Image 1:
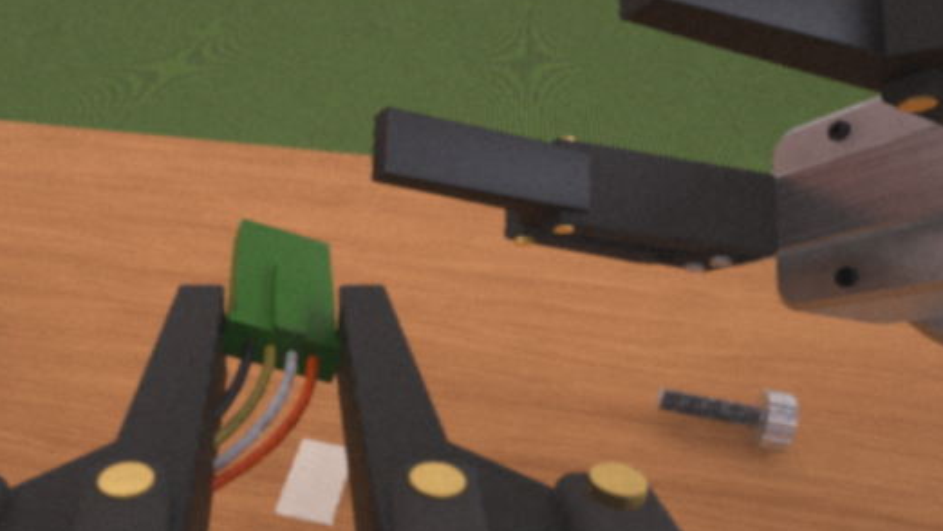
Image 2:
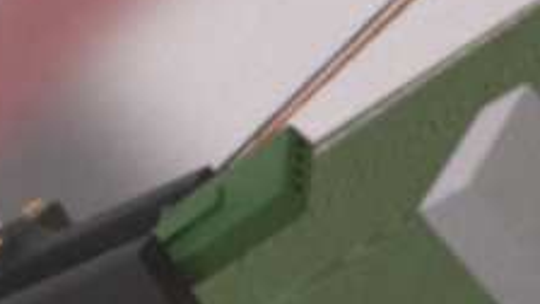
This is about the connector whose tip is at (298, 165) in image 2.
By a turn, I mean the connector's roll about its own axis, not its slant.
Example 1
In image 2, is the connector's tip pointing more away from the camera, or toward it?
Toward
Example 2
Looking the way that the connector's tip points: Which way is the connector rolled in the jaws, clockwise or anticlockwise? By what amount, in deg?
18.8° clockwise
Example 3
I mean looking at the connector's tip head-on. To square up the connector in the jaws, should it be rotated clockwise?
Yes
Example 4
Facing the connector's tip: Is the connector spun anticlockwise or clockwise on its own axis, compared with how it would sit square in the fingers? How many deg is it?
18.8° anticlockwise
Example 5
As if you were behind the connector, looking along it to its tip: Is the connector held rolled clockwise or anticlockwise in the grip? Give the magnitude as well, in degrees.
18.8° clockwise
